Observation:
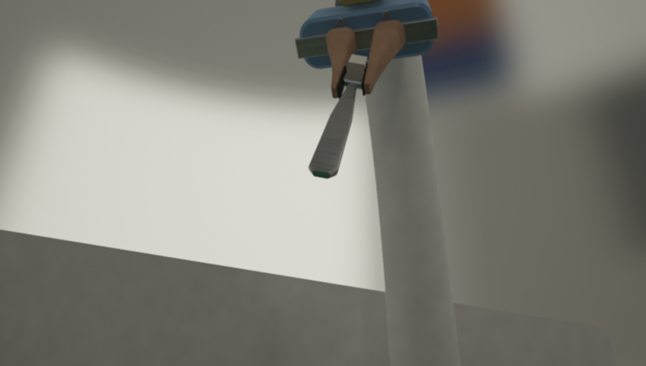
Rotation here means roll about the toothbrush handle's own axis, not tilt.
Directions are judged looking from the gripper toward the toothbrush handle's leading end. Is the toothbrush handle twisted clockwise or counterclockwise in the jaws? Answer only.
counterclockwise

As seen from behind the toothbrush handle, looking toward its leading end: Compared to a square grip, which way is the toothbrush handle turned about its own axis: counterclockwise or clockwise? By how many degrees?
counterclockwise, 17 degrees

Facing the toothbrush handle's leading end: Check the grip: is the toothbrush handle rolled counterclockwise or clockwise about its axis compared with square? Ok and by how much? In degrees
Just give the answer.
clockwise, 17 degrees

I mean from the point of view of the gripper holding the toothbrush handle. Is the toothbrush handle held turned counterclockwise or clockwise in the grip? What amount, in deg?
counterclockwise, 17 degrees

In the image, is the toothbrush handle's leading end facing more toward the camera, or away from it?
toward
